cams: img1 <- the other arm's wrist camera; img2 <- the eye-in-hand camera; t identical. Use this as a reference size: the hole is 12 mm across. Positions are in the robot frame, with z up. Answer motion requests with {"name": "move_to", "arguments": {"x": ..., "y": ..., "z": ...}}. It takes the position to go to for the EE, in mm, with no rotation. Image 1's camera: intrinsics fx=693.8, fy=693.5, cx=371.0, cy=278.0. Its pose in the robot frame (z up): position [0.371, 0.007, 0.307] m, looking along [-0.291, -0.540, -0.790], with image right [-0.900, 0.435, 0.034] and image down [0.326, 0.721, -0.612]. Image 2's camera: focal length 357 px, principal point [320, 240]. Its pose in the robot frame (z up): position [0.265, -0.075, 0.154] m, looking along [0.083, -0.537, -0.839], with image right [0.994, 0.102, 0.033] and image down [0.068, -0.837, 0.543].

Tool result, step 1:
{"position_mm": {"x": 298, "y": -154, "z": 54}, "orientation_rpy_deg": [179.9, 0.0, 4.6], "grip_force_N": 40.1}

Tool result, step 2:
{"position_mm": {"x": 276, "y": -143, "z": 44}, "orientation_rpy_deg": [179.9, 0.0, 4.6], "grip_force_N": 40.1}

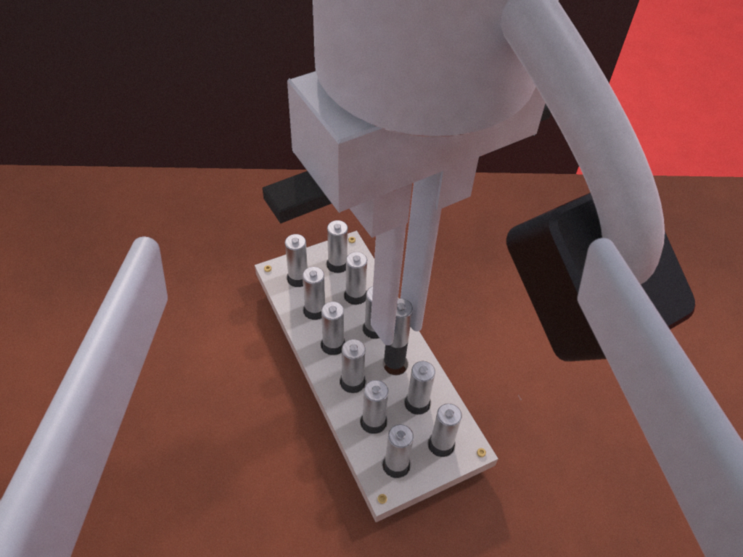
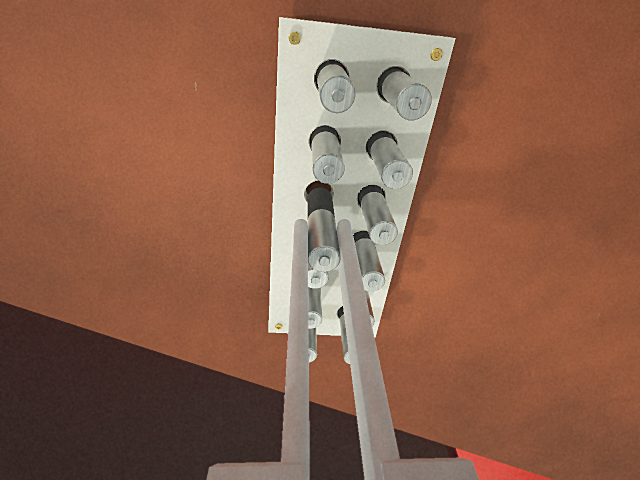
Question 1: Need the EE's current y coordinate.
-143
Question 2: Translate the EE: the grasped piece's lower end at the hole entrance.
{"name": "move_to", "arguments": {"x": 276, "y": -142, "z": 41}}
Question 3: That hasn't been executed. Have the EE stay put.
{"name": "move_to", "arguments": {"x": 276, "y": -143, "z": 44}}
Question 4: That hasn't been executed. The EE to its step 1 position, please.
{"name": "move_to", "arguments": {"x": 298, "y": -154, "z": 54}}
